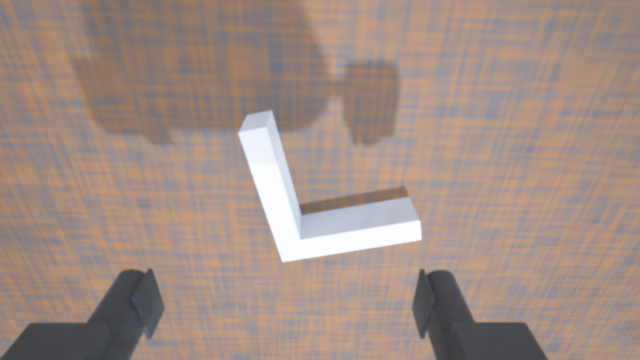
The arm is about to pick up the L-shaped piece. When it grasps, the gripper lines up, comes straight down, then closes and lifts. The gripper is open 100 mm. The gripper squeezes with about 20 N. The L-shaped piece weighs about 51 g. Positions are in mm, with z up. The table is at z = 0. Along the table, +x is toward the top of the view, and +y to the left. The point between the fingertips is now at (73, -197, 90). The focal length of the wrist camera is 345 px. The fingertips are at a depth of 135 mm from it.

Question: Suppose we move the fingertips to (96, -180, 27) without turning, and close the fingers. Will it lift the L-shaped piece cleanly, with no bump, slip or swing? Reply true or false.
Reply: false

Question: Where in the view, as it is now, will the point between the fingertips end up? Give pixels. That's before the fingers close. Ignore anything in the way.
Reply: (261, 162)

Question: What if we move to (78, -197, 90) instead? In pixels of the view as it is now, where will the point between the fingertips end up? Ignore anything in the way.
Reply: (287, 279)

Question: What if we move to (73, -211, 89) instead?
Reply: (323, 287)
